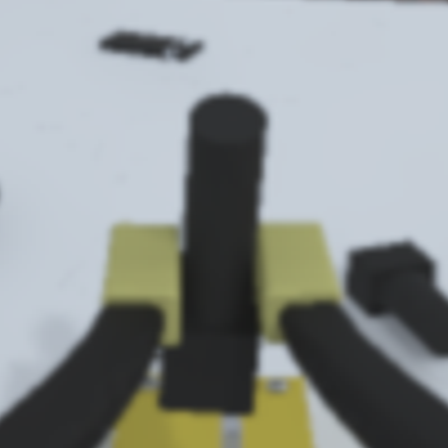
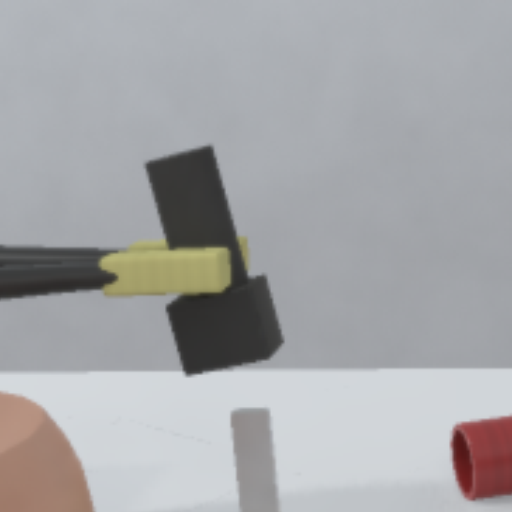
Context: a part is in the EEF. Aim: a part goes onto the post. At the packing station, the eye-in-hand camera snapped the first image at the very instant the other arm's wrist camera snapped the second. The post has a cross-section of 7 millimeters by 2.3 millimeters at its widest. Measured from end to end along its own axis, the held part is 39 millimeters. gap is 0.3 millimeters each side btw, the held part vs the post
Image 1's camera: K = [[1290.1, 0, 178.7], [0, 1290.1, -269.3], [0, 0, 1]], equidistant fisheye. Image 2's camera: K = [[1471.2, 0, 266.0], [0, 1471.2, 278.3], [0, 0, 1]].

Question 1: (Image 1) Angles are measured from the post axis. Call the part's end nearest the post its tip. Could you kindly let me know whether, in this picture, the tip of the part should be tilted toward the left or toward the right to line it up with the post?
The tip should be tilted toward the right.
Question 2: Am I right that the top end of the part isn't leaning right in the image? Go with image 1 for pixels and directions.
No
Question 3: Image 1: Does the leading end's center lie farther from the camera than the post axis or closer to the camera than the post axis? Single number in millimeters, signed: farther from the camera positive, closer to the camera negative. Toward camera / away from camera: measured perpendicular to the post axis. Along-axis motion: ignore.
-2.6
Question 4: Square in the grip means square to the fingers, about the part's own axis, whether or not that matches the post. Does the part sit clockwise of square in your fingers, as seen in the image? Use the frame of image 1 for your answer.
Yes
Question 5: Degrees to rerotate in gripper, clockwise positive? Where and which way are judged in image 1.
-4°
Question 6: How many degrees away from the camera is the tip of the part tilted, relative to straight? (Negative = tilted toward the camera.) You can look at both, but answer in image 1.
9°
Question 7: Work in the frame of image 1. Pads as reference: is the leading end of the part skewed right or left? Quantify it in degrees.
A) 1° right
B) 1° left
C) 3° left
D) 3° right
C
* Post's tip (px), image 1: (232,419)
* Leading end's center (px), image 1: (208,375)
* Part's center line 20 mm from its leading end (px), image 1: (218,251)
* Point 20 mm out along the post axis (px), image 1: (236,290)
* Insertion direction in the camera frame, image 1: [-0.01, 1.00, 0.03]
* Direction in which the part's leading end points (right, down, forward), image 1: [-0.05, 0.98, 0.19]
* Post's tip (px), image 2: (249,408)
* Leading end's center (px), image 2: (235,359)
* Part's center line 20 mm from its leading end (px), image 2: (206,255)
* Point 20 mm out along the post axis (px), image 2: (238,300)
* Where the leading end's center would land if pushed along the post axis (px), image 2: (240,405)
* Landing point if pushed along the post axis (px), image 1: (207,428)
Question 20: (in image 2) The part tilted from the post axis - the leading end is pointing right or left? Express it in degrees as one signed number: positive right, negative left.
9
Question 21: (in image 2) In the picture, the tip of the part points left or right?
right
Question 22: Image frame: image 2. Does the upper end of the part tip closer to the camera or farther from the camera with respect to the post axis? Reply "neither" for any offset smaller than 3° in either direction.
neither
